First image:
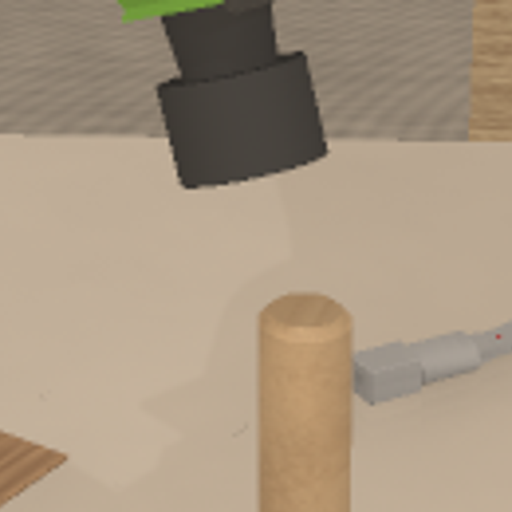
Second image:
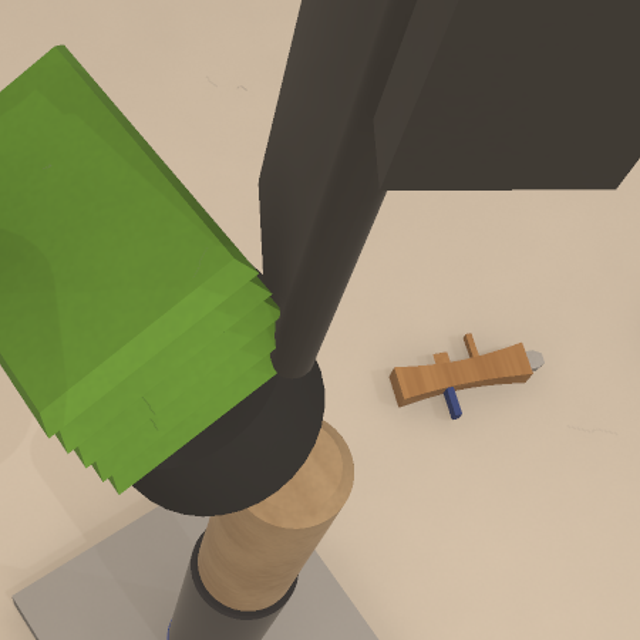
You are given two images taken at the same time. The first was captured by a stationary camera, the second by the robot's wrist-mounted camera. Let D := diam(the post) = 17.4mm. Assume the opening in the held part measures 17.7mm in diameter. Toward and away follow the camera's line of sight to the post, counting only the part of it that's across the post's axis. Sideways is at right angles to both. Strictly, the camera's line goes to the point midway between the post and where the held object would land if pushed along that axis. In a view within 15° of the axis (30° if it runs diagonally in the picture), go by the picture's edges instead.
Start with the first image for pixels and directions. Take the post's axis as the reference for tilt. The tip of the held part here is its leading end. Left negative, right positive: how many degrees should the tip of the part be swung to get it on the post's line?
-14°

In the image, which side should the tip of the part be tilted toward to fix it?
Left

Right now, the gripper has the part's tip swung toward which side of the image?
Right

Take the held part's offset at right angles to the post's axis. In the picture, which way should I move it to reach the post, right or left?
right

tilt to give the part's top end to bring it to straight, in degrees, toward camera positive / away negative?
+19°

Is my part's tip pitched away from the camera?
No.

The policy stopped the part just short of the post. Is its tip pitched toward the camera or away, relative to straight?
Its tip is pitched toward the camera.

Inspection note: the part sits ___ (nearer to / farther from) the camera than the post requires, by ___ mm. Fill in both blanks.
Farther from, 9.3 mm

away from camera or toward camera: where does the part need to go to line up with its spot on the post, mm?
toward camera, 9.3 mm
